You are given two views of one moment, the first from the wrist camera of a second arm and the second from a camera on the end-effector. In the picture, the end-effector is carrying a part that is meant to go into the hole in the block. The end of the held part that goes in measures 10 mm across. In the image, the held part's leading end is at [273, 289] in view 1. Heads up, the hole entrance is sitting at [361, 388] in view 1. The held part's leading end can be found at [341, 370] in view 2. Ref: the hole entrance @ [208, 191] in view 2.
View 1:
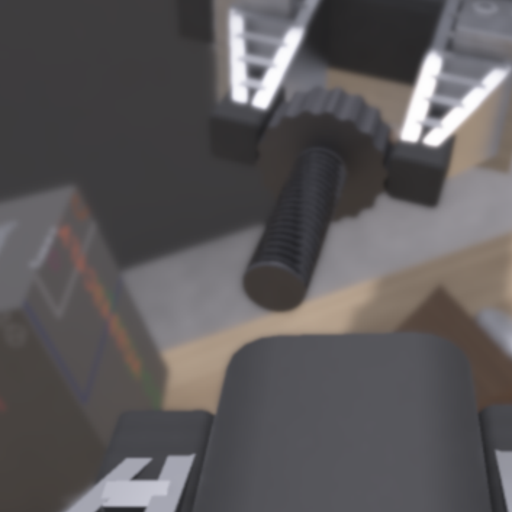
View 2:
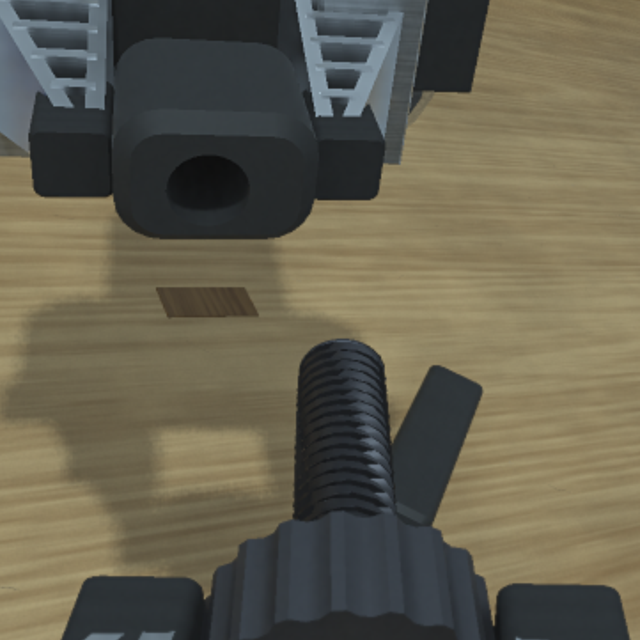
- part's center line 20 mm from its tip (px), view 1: [306, 207]
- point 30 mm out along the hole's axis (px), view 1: [365, 225]
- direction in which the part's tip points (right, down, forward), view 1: [-0.16, 0.52, -0.84]
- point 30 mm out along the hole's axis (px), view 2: [226, 346]
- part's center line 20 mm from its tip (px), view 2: [344, 505]
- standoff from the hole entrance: 26 mm
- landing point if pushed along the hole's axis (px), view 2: [309, 242]
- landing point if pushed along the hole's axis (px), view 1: [246, 438]
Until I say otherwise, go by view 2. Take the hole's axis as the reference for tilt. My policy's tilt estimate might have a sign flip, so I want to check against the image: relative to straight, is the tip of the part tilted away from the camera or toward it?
The tip is tilted away from the camera.
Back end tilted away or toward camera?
toward
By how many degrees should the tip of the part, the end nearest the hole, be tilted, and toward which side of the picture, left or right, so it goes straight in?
8° to the left
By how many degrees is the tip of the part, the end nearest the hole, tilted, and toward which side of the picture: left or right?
8° to the right
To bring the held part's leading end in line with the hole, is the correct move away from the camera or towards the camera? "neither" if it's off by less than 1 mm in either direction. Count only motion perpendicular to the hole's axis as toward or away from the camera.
towards
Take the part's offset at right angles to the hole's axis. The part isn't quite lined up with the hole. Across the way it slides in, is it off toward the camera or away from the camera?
away
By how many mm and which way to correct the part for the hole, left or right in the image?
12 mm left
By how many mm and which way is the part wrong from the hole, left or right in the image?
12 mm right
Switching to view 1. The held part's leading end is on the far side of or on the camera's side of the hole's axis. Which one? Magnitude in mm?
10 mm to the far side
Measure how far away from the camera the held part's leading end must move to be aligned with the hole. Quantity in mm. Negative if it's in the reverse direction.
-10
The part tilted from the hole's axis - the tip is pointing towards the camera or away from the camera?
away
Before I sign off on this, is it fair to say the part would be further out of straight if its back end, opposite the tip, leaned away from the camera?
No
